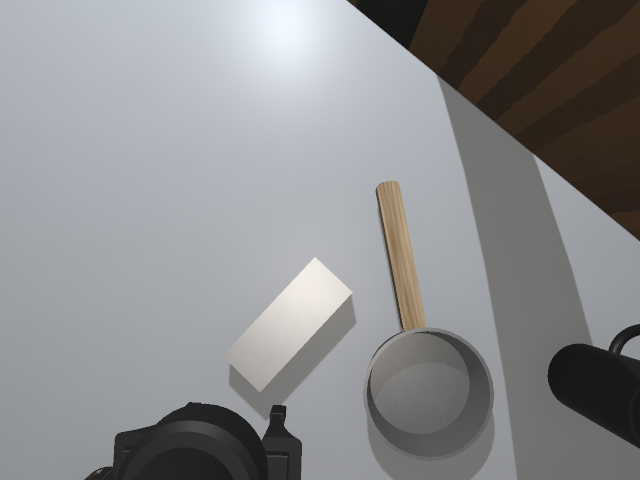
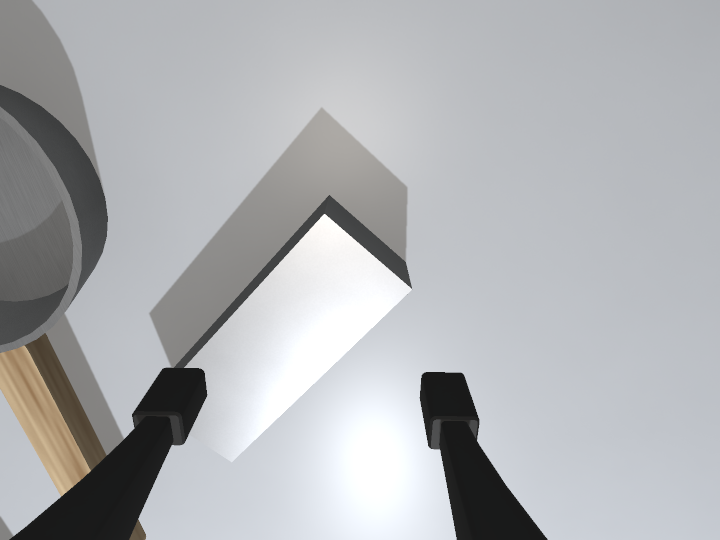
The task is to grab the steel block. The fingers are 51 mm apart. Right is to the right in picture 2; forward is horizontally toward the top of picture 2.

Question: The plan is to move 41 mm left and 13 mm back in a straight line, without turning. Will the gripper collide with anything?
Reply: No.
